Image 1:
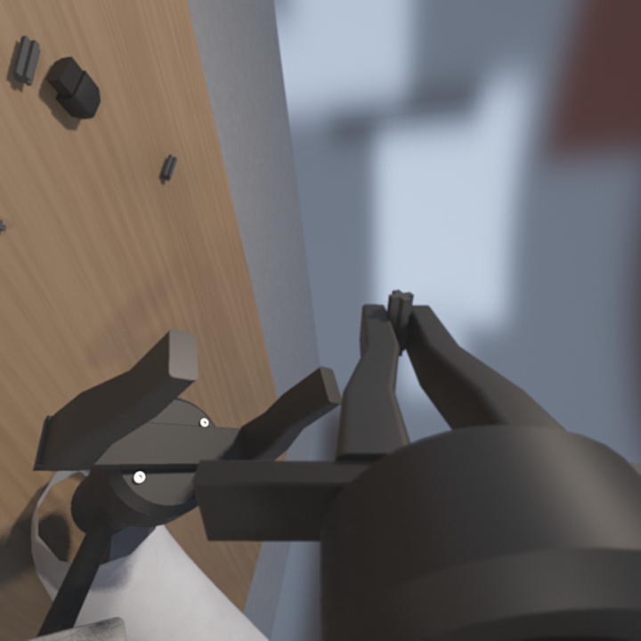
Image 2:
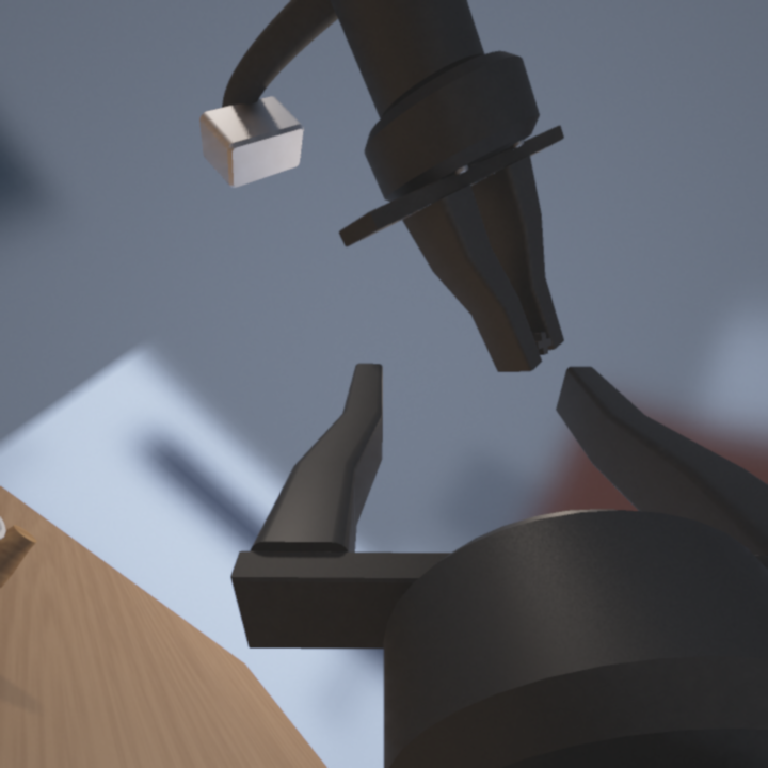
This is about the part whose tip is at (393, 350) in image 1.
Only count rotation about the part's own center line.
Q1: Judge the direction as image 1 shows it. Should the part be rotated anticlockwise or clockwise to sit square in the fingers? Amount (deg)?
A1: Clockwise, 17 degrees
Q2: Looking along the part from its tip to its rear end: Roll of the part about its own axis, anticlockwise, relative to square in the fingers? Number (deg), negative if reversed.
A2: -17
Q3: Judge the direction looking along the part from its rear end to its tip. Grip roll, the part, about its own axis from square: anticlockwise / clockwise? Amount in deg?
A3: Anticlockwise, 17 degrees
